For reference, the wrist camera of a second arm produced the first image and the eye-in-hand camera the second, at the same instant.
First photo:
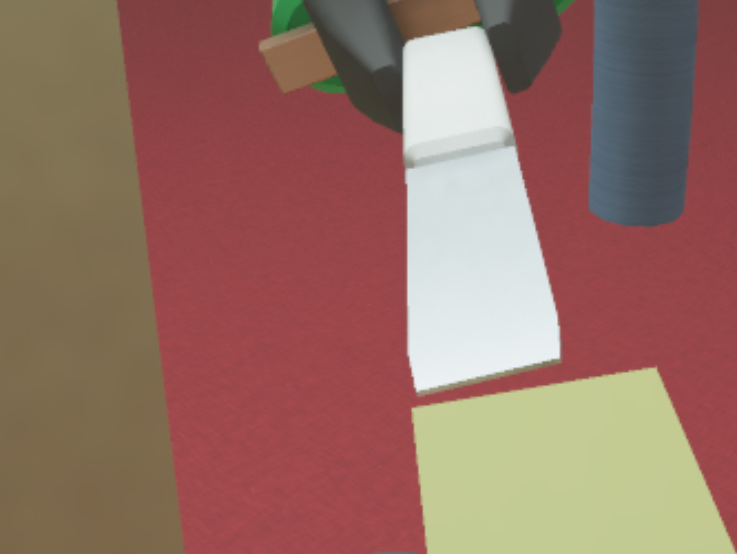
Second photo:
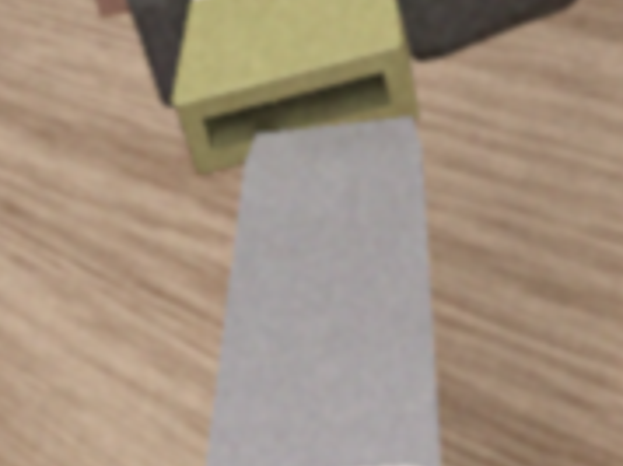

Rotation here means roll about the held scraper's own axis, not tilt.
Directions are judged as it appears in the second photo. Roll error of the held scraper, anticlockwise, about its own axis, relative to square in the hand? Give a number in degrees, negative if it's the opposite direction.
8
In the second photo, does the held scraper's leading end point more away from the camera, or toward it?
Away
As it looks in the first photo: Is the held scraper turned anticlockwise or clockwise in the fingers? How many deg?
Clockwise, 8°
